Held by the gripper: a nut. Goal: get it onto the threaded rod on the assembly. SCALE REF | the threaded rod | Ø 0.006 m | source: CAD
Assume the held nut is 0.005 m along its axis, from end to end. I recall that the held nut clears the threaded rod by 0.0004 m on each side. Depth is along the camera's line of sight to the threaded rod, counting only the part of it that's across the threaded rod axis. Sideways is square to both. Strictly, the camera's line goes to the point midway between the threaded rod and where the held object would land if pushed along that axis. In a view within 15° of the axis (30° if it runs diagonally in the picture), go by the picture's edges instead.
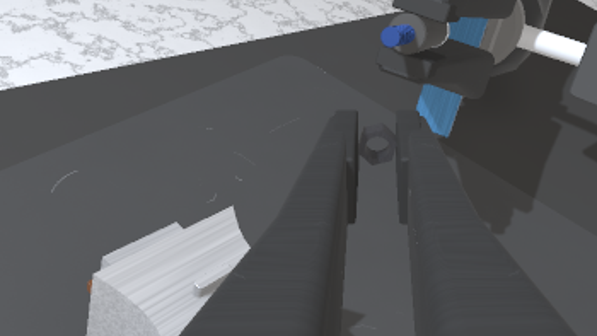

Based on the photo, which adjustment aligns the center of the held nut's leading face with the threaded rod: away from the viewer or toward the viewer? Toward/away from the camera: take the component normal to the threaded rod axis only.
Toward

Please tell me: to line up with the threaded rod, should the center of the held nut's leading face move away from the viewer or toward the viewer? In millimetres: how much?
Toward, 13.7 mm

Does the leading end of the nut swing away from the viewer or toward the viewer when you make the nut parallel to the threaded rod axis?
Toward

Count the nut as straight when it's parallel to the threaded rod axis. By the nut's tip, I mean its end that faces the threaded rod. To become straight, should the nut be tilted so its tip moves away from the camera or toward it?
It should be tilted so its tip moves toward the camera.

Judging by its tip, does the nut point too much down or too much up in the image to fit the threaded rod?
up

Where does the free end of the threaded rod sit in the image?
(390, 37)

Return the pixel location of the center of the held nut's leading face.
(377, 139)

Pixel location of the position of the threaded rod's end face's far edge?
(381, 41)

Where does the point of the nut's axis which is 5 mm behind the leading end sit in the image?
(377, 147)

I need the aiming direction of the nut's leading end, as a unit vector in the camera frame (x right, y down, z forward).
[-0.02, -0.42, 0.91]

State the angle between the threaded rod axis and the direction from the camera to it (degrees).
15°

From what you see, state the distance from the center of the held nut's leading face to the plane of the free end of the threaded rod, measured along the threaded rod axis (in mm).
7.9 mm

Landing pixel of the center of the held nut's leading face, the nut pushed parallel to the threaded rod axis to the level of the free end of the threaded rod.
(384, 134)

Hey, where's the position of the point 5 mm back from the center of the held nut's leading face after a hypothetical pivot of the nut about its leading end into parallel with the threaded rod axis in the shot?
(372, 143)
